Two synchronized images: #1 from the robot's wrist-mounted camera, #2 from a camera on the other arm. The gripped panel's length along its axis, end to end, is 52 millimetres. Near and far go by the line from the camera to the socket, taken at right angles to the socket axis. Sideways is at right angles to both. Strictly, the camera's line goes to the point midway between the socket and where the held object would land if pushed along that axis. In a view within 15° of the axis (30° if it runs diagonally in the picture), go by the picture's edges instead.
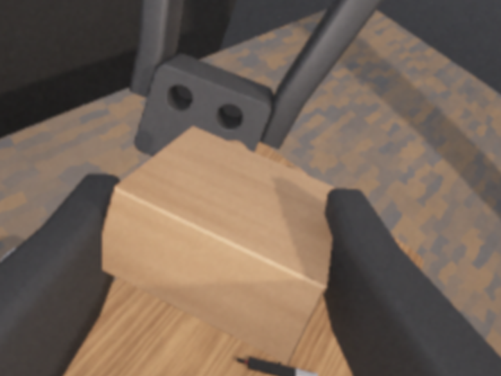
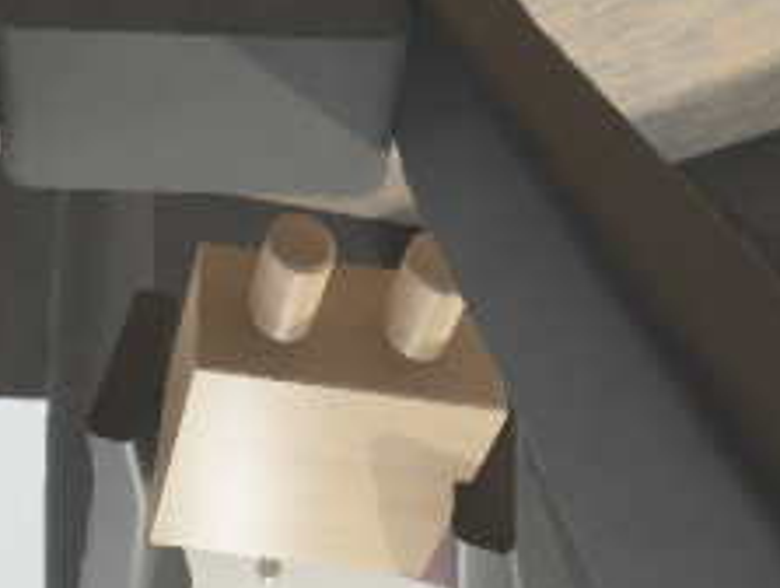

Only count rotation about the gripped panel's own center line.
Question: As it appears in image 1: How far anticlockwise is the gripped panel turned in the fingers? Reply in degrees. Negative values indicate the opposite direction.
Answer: -16
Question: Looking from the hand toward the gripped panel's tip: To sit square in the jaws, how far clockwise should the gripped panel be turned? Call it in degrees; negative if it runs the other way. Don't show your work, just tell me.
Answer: -16
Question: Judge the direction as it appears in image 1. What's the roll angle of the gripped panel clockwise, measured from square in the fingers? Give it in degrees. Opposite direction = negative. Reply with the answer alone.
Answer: 16
